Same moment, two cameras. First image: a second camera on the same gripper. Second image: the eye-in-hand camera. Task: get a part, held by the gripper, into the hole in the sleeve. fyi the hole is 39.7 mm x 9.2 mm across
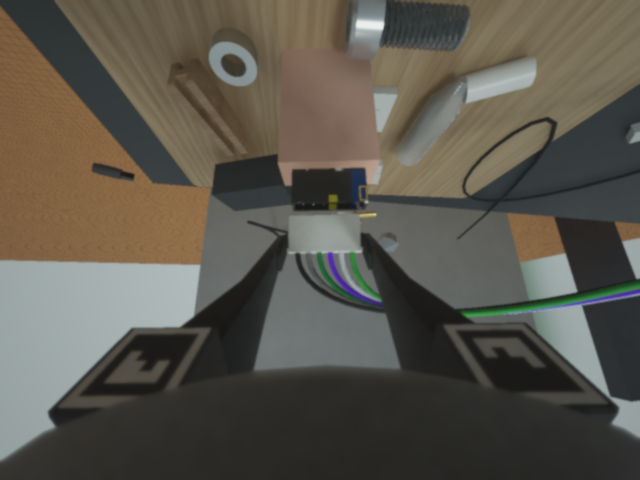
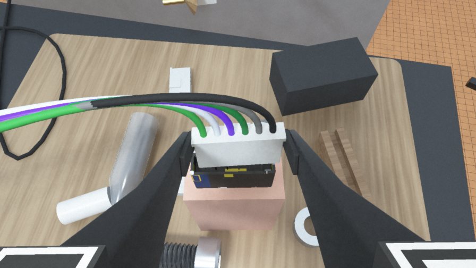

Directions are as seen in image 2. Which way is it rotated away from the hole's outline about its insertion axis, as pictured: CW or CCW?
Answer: CCW

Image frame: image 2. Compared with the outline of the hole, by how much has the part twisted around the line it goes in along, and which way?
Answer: Anticlockwise, 3°.

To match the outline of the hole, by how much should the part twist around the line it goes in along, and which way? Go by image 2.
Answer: Clockwise, 3°.

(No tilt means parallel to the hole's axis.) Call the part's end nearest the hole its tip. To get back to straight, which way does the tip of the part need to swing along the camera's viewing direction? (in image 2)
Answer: Away from the camera

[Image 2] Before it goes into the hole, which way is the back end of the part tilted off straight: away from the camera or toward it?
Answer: The back end is tilted 8° away from the camera.

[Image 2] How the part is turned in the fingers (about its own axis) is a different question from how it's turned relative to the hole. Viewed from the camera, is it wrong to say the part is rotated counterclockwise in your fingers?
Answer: No

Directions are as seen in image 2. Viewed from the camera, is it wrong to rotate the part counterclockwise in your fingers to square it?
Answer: Yes

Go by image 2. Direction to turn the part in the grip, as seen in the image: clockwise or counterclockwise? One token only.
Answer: clockwise

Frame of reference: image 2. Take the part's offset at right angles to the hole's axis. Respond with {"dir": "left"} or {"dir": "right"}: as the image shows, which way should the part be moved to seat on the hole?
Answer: {"dir": "left"}

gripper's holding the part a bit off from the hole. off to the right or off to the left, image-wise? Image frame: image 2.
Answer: to the right

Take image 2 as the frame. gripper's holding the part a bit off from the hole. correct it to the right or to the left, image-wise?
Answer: to the left
